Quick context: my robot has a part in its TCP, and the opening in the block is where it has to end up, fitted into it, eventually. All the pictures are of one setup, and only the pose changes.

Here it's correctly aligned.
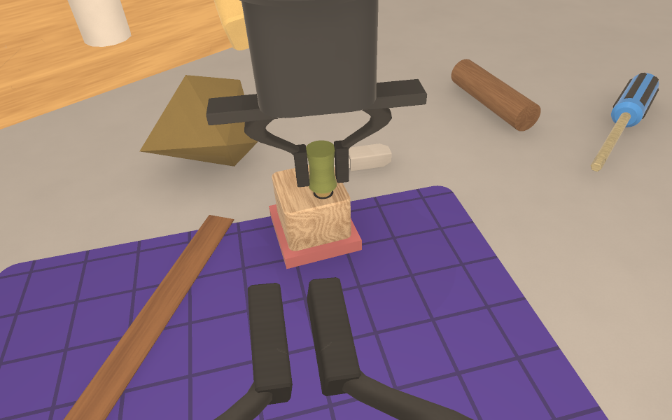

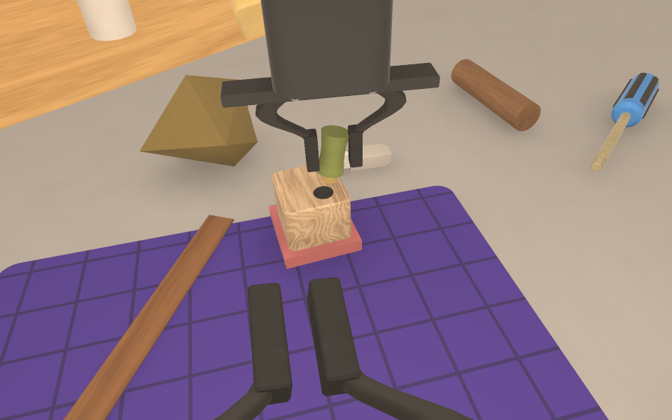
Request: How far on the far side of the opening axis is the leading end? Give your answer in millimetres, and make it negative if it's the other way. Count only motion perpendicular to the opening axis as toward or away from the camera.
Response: 4.2
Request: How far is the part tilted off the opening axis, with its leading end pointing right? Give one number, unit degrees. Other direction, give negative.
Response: -10.3
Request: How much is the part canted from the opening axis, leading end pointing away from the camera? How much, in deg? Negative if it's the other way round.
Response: -8.5
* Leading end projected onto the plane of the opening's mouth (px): x=329, y=187

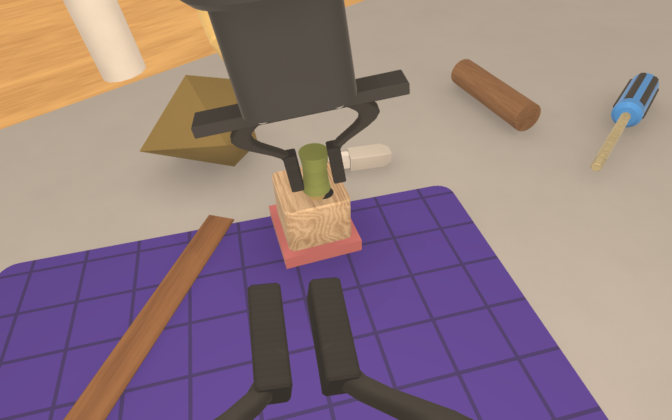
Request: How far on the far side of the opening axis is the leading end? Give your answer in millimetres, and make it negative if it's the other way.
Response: -2.2
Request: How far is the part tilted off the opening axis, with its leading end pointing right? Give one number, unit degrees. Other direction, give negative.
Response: -0.1
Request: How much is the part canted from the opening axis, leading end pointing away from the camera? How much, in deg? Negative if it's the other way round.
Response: 0.2
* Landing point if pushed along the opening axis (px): x=317, y=195

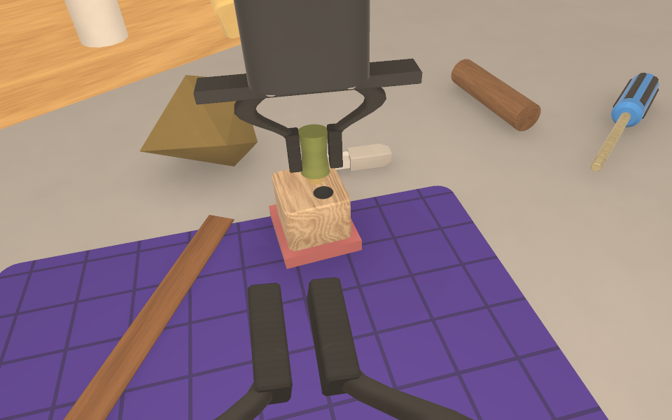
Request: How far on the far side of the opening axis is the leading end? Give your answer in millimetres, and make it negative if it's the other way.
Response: -1.9
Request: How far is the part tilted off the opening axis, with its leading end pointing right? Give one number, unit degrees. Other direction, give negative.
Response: -1.1
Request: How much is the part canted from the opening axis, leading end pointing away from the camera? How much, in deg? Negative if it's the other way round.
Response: -5.5
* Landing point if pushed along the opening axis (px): x=317, y=195

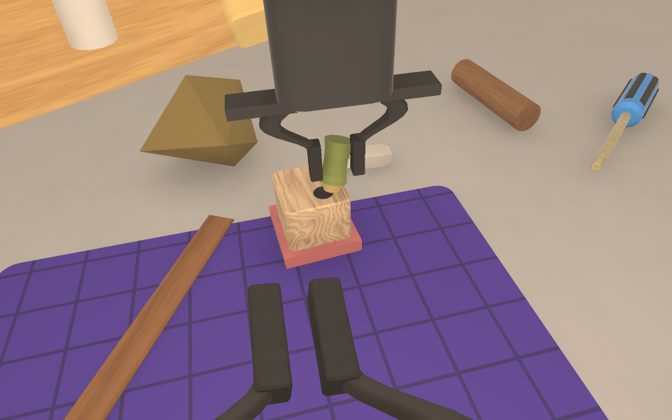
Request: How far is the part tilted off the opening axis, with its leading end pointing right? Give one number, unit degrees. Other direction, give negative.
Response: -11.2
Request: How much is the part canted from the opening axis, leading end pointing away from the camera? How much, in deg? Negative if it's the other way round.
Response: -16.6
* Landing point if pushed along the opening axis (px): x=331, y=192

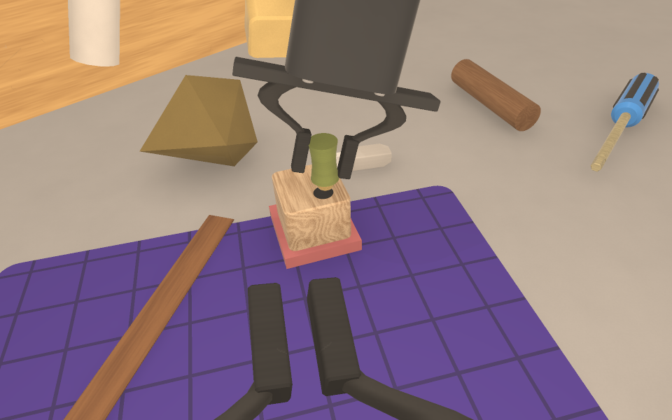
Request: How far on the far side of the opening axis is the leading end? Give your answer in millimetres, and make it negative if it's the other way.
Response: 0.9
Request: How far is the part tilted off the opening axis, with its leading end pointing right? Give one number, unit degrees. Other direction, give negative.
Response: 0.0
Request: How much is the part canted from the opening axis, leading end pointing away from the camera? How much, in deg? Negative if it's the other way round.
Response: 0.0
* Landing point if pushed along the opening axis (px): x=325, y=191

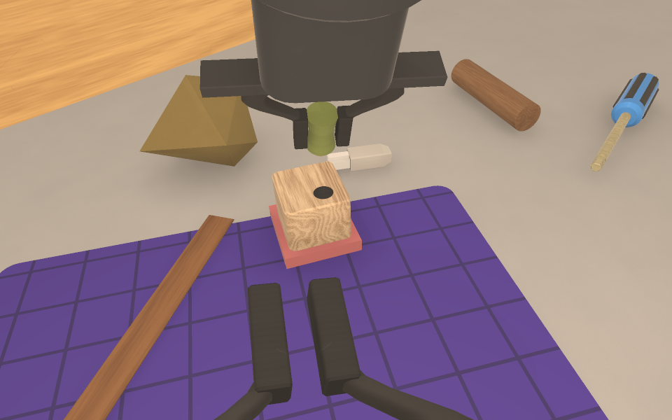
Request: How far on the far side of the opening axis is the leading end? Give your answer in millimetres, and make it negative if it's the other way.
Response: 5.3
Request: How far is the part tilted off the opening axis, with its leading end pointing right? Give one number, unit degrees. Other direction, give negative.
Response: -4.3
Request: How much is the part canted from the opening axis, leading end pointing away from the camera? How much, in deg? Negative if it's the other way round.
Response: 20.3
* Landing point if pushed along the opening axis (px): x=322, y=186
